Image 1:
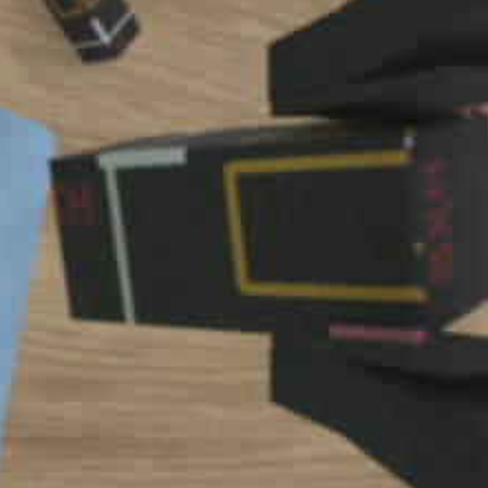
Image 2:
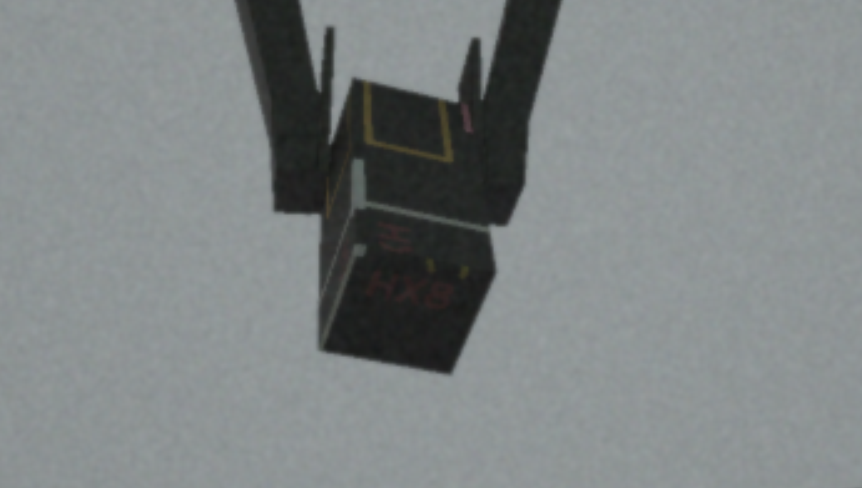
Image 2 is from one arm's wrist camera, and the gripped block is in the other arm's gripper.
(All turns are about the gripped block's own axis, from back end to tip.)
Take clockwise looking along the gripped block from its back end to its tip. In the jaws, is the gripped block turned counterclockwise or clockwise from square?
counterclockwise
